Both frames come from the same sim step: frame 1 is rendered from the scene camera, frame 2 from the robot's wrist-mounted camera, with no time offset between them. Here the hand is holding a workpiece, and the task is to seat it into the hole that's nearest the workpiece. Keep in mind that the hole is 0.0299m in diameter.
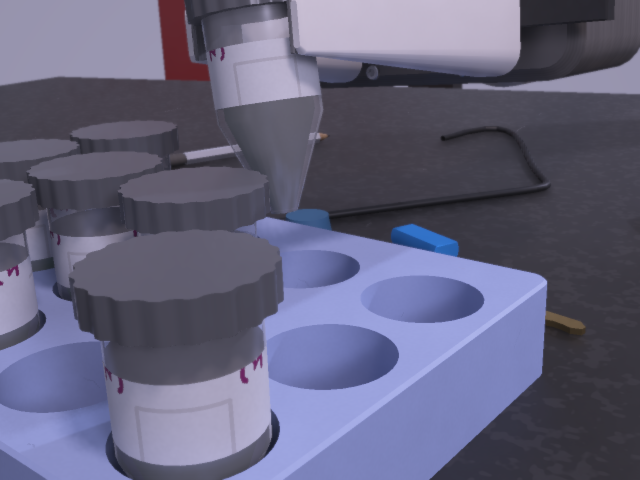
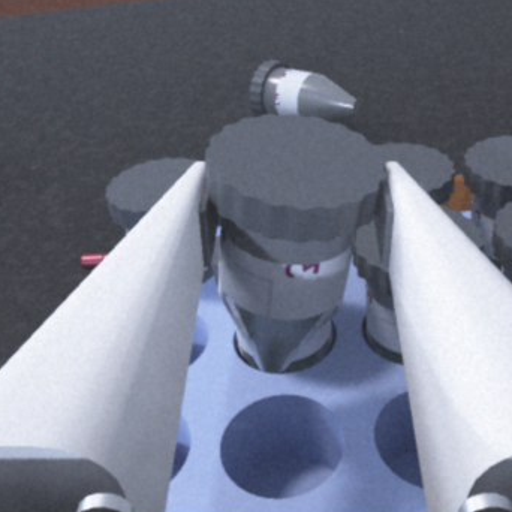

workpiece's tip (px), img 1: (284, 211)
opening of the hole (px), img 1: (305, 267)
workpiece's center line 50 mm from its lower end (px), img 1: (255, 13)
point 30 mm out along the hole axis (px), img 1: (300, 160)
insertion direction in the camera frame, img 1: [0.04, 0.95, 0.30]
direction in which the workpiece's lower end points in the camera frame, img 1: [0.14, 0.98, 0.15]
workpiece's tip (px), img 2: (271, 363)
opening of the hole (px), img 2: (281, 442)
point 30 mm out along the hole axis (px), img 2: (269, 351)
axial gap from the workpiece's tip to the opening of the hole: 18.2 mm
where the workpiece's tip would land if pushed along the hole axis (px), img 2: (278, 415)
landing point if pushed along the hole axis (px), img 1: (287, 277)
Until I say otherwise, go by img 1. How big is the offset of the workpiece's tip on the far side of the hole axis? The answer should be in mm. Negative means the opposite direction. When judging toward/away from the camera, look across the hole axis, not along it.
-6.8
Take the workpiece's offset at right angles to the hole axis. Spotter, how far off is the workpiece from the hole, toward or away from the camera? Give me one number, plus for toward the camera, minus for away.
+6.8 mm
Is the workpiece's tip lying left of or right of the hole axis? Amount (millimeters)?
left, 4.8 mm
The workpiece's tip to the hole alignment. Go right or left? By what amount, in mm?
right, 4.8 mm
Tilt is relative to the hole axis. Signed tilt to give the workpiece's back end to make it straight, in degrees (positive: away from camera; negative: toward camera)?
-9°
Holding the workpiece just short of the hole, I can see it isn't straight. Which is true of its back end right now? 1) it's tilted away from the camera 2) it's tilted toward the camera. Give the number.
1
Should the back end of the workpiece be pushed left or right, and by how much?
Right, 6°
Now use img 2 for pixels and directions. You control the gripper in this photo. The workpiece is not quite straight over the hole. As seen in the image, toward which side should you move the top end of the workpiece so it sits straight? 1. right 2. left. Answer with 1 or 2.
2
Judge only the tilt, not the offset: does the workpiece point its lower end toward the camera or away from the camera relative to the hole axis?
away
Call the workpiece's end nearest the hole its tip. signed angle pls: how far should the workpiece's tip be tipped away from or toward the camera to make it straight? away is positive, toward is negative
-4°
